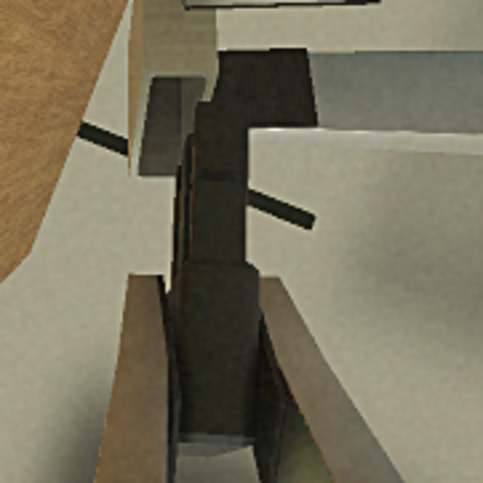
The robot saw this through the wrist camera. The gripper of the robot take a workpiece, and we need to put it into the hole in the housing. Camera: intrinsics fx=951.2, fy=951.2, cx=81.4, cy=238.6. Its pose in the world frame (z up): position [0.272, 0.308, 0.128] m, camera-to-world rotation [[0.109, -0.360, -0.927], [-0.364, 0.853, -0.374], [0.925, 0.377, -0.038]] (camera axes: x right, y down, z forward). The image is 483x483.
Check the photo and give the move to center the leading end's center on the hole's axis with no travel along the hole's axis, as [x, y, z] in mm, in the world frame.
[-4.0, 1.8, -4.9]
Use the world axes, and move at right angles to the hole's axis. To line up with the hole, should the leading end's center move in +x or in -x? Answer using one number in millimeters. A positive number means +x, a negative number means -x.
-4
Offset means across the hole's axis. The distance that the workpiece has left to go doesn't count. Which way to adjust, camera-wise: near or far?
Far.
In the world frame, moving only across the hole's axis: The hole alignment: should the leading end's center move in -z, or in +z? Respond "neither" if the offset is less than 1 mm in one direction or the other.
-z
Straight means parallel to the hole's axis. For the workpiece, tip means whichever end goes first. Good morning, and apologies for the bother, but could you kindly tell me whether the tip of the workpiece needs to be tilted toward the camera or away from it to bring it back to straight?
Away
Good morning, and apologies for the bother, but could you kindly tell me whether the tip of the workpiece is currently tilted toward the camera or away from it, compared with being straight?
Toward
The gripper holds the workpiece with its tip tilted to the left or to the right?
The tip is tilted to the right.
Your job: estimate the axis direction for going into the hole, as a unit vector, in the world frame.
[0.00, -0.94, -0.35]
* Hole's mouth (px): (168, 131)
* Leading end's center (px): (209, 141)
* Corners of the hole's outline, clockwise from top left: (151, 75), (208, 76), (182, 177), (136, 177)
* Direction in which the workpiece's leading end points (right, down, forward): [0.07, -0.96, 0.26]
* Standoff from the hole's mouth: 3 mm
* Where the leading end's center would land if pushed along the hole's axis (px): (208, 121)
